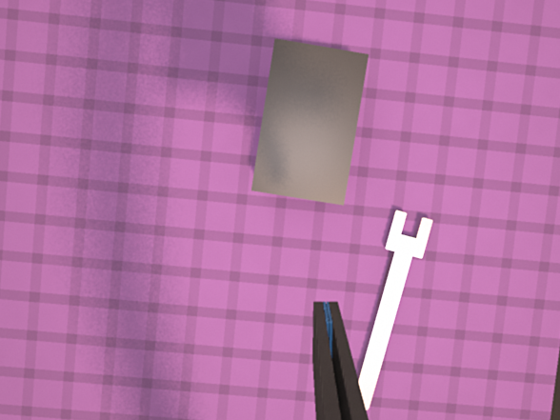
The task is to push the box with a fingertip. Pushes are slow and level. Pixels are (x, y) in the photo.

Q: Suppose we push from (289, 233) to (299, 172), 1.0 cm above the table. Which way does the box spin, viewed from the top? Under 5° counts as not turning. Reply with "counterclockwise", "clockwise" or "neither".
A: neither

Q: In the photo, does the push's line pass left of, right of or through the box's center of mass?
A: Through it

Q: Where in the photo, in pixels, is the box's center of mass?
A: (308, 126)

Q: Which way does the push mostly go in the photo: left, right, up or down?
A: up
